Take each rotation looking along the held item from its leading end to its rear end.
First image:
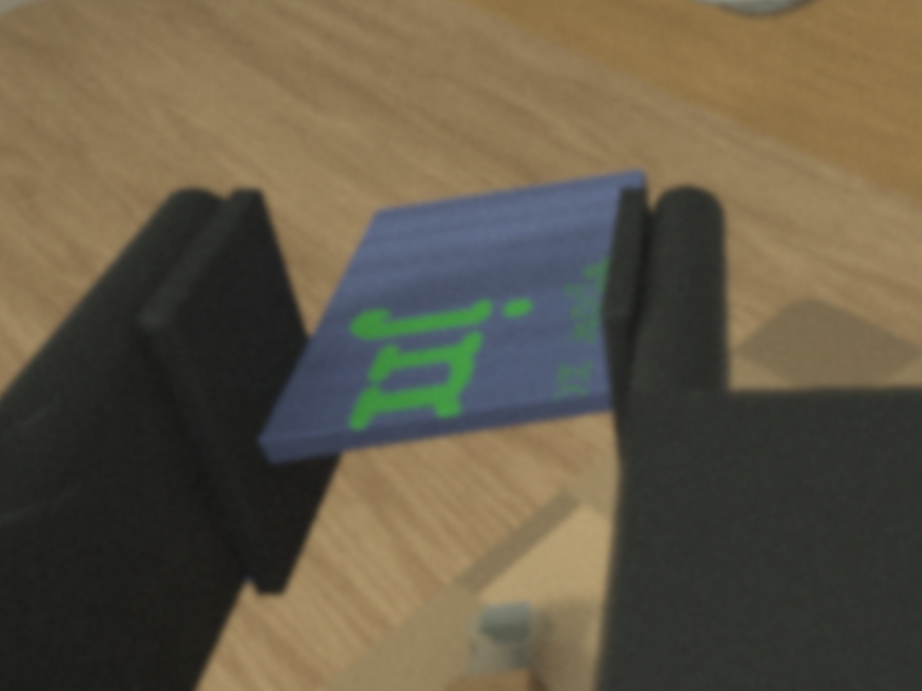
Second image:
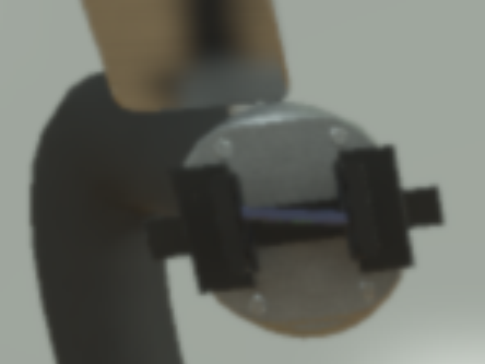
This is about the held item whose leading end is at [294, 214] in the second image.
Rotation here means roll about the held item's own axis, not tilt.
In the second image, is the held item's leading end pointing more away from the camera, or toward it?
toward
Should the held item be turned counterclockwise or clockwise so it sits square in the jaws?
counterclockwise
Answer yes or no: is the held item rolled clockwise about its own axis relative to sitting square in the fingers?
yes
